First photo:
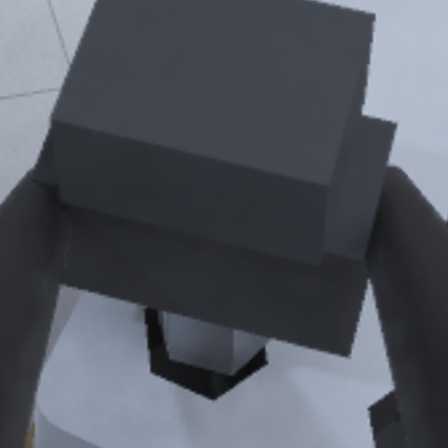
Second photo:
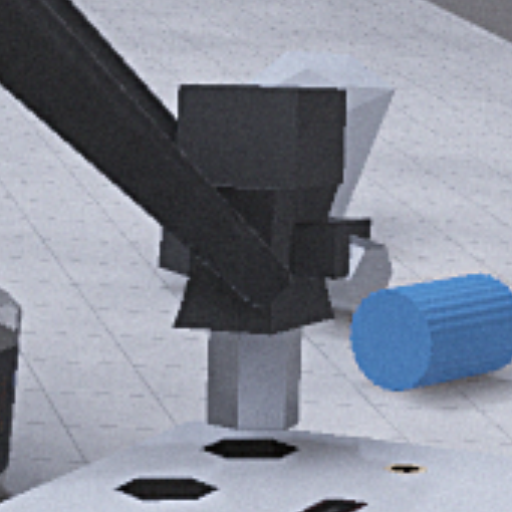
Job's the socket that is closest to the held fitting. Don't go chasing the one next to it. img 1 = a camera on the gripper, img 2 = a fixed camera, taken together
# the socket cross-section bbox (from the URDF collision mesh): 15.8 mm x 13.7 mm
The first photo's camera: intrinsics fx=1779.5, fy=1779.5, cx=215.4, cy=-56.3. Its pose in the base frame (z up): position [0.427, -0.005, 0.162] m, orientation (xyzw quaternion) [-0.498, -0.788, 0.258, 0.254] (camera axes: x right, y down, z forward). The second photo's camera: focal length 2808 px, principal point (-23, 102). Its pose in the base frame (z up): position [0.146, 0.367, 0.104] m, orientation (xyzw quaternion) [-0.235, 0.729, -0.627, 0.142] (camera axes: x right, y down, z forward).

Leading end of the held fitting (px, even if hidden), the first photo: (216, 319)
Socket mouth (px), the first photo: (205, 336)
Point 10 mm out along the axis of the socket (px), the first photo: (214, 300)
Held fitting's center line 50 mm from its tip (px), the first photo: (216, 81)
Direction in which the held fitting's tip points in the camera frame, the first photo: [0.00, 0.61, 0.79]
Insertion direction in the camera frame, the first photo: [-0.10, 0.58, 0.81]
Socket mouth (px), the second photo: (250, 448)
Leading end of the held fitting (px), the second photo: (252, 425)
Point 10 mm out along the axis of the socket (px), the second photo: (250, 386)
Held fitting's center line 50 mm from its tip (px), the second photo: (263, 103)
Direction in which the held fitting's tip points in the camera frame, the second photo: [-0.03, 1.00, 0.02]
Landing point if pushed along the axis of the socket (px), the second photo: (252, 450)
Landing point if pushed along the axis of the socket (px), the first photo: (212, 333)

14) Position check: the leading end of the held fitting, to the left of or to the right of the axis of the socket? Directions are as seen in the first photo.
Right

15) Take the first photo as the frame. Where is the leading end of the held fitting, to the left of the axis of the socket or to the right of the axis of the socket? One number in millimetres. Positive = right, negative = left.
1

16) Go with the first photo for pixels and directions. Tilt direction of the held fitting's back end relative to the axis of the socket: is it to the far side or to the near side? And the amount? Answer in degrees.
0 degrees

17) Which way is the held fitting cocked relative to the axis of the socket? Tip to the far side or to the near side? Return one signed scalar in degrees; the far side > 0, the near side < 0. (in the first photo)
0

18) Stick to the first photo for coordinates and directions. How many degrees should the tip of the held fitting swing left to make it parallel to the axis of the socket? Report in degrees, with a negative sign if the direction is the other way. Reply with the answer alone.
6

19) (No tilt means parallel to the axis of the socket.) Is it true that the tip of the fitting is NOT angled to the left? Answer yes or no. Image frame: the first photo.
yes

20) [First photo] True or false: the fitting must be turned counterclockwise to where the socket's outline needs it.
False

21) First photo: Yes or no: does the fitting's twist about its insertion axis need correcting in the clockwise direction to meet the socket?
Yes

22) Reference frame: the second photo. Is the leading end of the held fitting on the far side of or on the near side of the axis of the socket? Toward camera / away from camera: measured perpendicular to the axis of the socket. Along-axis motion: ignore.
Near side

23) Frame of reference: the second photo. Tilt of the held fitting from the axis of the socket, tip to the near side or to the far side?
Near side
